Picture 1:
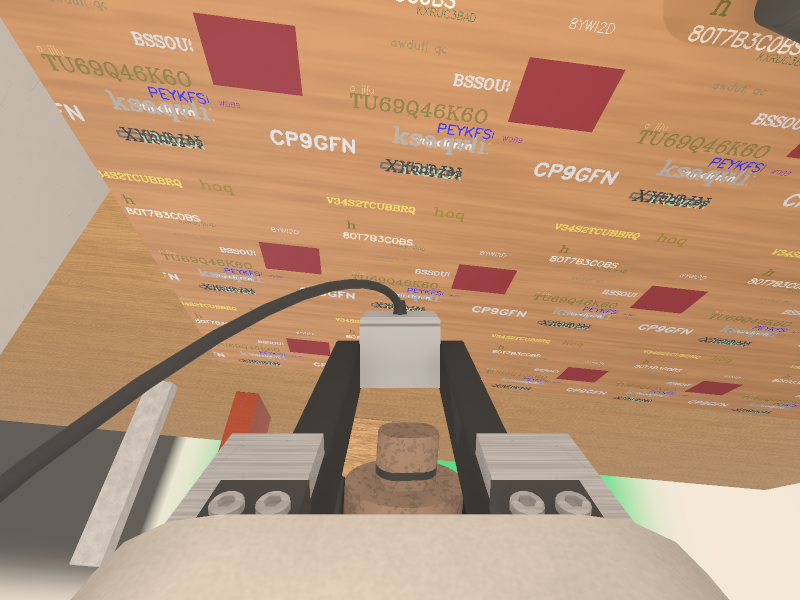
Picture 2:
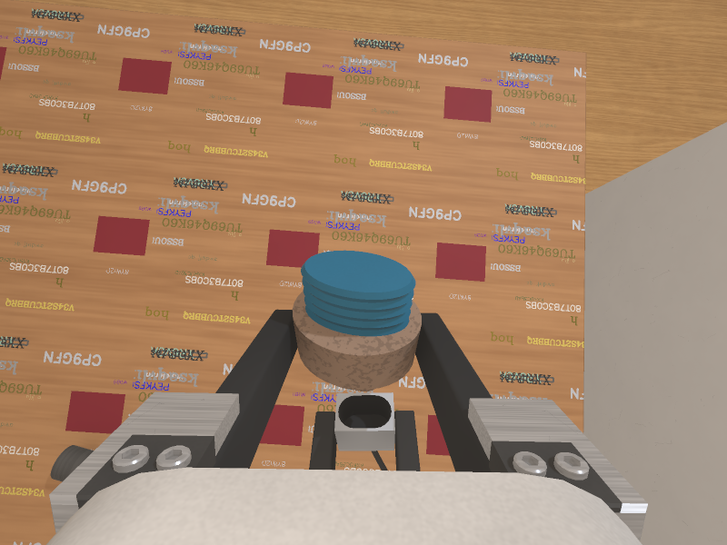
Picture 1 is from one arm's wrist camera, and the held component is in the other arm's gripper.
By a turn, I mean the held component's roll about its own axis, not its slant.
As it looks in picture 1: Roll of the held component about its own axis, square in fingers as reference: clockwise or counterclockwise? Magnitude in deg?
Counterclockwise, 10°
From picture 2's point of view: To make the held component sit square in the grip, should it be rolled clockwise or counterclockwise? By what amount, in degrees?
Counterclockwise, 10°
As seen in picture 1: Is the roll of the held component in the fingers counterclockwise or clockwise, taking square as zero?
Counterclockwise
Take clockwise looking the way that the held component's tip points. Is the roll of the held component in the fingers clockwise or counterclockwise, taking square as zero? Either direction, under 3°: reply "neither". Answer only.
Clockwise
